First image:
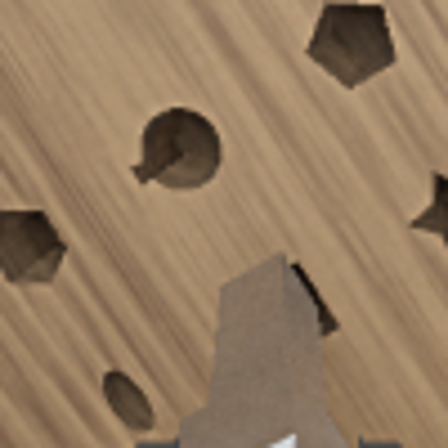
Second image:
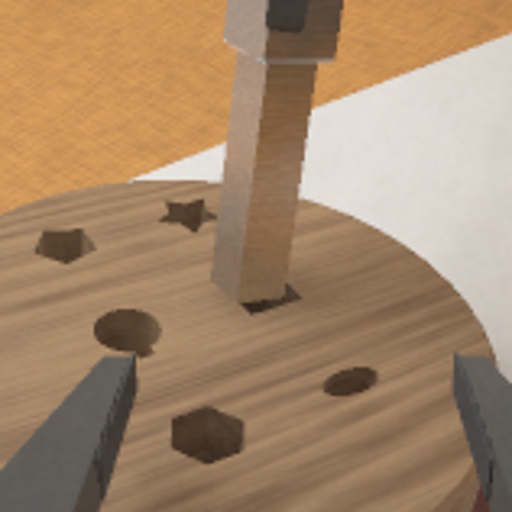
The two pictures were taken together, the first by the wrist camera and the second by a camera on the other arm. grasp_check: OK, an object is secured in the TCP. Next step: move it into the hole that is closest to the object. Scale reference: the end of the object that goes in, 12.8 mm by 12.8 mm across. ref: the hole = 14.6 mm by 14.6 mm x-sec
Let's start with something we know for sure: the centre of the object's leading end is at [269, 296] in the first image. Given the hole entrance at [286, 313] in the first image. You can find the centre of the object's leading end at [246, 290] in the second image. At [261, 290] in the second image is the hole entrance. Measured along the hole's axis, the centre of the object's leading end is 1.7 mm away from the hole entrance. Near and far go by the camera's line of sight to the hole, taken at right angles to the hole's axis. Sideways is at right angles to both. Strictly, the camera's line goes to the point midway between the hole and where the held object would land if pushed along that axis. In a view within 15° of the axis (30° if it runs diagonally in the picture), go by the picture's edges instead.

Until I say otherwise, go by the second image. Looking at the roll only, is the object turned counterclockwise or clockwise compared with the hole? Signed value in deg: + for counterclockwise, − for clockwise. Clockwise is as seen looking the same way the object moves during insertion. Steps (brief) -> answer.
Across its leading end, its midline runs from [224, 293] to [268, 287]
Matched to the hole, that would run from [225, 293] to [267, 286]
So it's rolled about 2° clockwise
=> -2
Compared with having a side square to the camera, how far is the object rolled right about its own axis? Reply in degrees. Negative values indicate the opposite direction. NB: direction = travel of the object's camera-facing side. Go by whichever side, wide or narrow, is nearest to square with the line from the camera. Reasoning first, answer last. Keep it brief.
Across its leading end, its midline runs from [224, 293] to [268, 287]
Square to the camera, that would run from [221, 286] to [271, 293]
So it's rolled about 33° right
=> +33
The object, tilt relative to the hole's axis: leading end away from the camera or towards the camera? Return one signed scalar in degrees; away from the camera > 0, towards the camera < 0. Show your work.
If it were straight, the object would be seen about 53° from end-on
It's seen about 64° from end-on
Its tail end leans 64 - 53 = 11° away from the camera, so its leading end points towards the camera
=> -11
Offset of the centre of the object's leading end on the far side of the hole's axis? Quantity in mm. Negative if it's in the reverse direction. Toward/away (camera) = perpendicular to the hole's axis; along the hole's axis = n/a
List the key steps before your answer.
The second image: leading end at [246, 290], hole at [261, 290]
The first image: leading end at [269, 296], hole at [286, 313]
Let g be the gap along the axis, d the offset away from the second image's camera, and s the offset to the right in the second image
s ≈ -3.5 mm
In the second image it looks -0.4 mm out along the axis: 0.8 g + 0.6 d + 0.01 s = -0.4
In the first image it looks -4.2 mm across the axis (right is positive): 0.9 d + 0.44 s = -4.2
Solving: g = 1.8 mm, d = -3.0 mm
=> -3.0
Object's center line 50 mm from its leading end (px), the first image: [269, 413]
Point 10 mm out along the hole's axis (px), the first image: [276, 331]
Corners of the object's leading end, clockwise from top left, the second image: [212, 282], [255, 276], [281, 297], [237, 304]
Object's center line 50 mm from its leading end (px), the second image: [273, 86]
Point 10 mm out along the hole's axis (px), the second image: [265, 256]
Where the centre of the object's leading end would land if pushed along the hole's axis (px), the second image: [246, 296]
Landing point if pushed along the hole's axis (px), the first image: [271, 293]
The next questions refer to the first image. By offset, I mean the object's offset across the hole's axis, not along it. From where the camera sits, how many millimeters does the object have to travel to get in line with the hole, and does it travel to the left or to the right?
4.3 mm, to the right
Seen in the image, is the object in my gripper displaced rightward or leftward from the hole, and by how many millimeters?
Leftward, 4.3 mm
